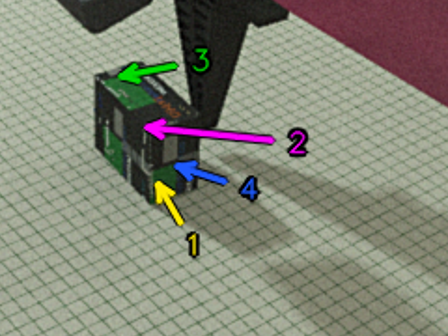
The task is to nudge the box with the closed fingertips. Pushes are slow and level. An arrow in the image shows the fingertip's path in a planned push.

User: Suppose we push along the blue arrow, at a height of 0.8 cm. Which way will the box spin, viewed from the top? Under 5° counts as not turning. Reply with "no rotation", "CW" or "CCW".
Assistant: CW
